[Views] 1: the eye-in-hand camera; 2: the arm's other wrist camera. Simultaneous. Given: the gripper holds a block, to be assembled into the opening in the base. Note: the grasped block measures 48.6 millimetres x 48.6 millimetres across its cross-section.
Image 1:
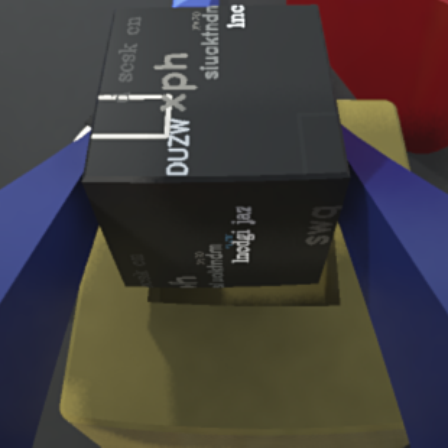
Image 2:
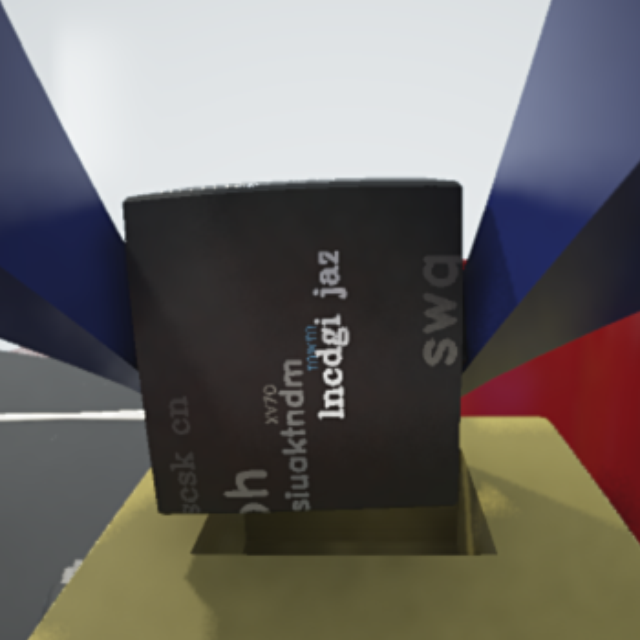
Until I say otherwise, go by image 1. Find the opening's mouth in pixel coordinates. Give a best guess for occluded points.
[245, 224]

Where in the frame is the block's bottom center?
[221, 206]

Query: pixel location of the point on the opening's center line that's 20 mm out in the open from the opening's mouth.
[247, 184]

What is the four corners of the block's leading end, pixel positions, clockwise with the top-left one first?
[142, 139], [299, 136], [314, 282], [128, 285]

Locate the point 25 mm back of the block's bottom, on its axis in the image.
[218, 153]

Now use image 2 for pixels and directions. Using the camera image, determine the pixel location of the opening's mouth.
[346, 493]

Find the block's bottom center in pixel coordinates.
[310, 455]

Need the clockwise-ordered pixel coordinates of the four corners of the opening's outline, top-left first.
[239, 449], [461, 448], [497, 554], [189, 554]

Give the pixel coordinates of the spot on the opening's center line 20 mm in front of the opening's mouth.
[345, 393]

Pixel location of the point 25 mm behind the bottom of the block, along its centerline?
[304, 326]

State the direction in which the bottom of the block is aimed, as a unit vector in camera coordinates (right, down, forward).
[0.03, 0.92, 0.40]

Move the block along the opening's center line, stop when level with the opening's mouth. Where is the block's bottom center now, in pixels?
[312, 491]

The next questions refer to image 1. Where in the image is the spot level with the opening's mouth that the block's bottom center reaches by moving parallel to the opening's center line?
[221, 220]

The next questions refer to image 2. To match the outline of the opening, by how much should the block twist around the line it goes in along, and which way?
Clockwise, 2°.

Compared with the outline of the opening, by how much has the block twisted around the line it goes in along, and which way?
Anticlockwise, 2°.

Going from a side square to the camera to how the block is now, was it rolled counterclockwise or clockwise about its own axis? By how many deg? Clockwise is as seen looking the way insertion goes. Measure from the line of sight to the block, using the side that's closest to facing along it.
3° clockwise

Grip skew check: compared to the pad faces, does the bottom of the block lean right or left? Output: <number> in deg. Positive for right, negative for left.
+1

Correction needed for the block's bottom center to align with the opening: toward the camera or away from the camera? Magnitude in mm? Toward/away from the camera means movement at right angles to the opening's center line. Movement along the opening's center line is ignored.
1.5 mm toward

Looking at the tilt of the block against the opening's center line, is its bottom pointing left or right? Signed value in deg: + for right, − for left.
+1

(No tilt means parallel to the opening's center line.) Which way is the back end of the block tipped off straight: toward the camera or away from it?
The back end is tipped toward the camera.

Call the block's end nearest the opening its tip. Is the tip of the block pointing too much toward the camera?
No

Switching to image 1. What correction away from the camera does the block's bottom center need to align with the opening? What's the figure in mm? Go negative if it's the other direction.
-1.1

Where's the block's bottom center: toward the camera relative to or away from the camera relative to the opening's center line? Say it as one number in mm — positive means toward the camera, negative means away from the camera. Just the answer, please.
-1.1
